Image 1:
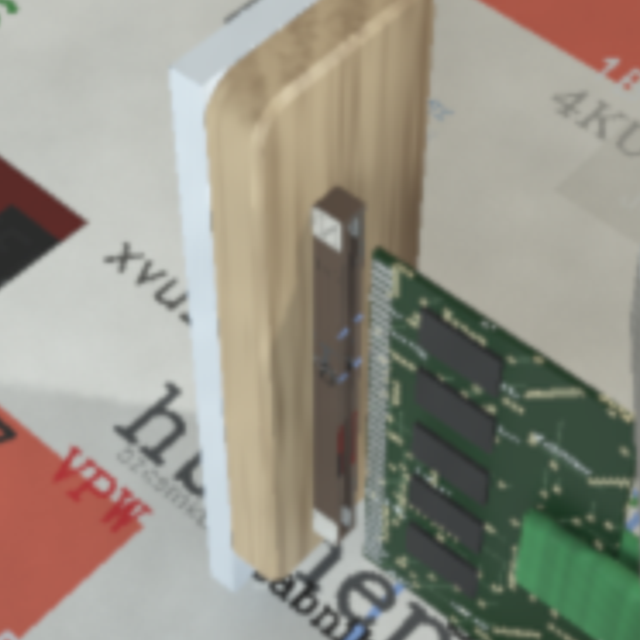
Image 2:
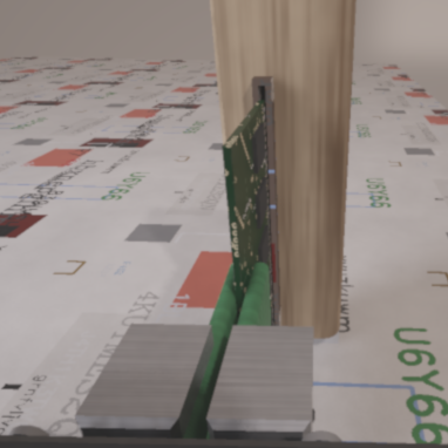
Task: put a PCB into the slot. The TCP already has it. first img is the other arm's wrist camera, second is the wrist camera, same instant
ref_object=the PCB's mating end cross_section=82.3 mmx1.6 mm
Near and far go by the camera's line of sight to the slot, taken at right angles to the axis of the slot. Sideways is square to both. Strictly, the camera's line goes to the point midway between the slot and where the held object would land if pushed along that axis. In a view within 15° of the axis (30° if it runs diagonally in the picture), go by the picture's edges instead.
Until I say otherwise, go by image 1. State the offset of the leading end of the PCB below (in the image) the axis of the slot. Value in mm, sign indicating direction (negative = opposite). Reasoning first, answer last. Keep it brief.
Leading end at [369, 416], slot at [349, 393]
Gap along the axis ≈ 4.0 mm
Pushed straight in, it lands at [350, 402]
Its miss has a component of 7.3 px down in the image
Scale that way ≈ 6.42 px/mm
Offset = 7.3 / 6.42 = 1.1 mm
Answer: 1.1
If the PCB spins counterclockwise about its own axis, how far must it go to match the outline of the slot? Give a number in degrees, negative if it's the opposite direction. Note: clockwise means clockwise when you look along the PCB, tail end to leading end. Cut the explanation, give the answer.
0
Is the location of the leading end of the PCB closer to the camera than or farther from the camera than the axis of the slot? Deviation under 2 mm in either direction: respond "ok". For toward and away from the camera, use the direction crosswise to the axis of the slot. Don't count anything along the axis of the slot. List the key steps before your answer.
Image 1: leading end at [369, 416], slot at [349, 393]
Image 2: leading end at [267, 238], slot at [267, 224]
Let g be the gap along the axis, d the offset away from image 1's camera, and s the offset downward in image 1
s ≈ 1.1 mm
In image 1 it looks 4.7 mm out along the axis: 0.93 g + 0.37 d = 4.7
In image 2 it looks 1.1 mm across the axis (right is positive): 0.69 d - 0.72 s = 1.1
Solving: g = 4.0 mm, d = 2.7 mm
Answer: farther
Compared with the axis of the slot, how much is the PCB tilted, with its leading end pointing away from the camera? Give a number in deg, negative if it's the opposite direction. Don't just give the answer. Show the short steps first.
If it were straight, the PCB would be seen about 69° from end-on
It's seen about 69° from end-on
Its tail end leans 69 - 69 = 0°
Answer: 0
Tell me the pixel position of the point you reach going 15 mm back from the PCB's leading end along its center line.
[443, 468]
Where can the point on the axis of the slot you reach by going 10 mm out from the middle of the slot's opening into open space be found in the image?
[398, 427]
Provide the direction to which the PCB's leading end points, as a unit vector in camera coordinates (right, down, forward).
[-0.79, -0.47, 0.39]
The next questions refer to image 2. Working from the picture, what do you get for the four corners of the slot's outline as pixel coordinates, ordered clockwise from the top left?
[258, 91], [265, 91], [274, 324], [269, 324]
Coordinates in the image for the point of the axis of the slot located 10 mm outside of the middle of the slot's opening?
[263, 238]
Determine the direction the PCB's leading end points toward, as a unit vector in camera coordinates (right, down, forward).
[0.02, -0.48, 0.88]
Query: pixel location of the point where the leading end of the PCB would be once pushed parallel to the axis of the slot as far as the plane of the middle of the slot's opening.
[269, 232]
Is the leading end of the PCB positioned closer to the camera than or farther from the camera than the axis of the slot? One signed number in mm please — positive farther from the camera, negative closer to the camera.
2.8
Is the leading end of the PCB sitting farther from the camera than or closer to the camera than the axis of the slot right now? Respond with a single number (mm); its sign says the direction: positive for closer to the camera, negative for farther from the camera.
-2.8
